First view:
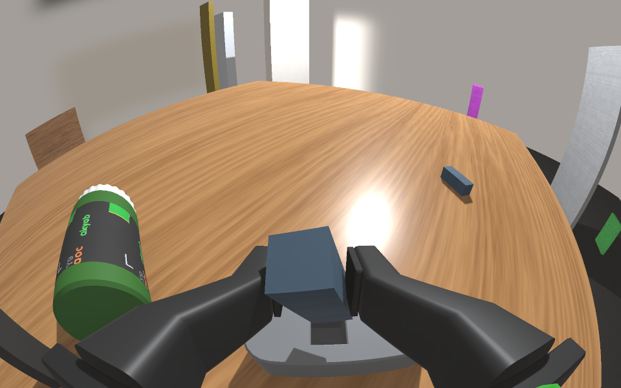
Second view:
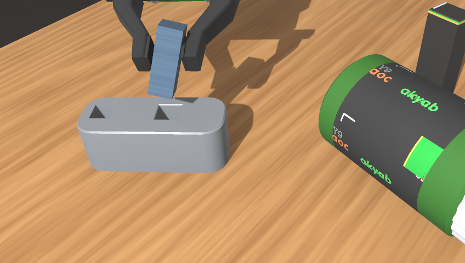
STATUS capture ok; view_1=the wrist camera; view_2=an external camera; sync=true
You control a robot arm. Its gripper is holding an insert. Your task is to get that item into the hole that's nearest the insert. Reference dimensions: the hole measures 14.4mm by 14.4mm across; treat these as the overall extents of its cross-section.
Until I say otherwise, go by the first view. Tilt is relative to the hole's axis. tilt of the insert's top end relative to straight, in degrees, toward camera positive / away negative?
+17°
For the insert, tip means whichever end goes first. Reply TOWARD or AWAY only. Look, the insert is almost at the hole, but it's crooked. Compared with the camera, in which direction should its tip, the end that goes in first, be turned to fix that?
TOWARD
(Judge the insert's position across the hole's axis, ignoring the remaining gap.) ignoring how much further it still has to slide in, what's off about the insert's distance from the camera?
it's too far
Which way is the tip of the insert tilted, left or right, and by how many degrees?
Right, 12 degrees
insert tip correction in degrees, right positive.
-12
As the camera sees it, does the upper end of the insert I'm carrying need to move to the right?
Yes
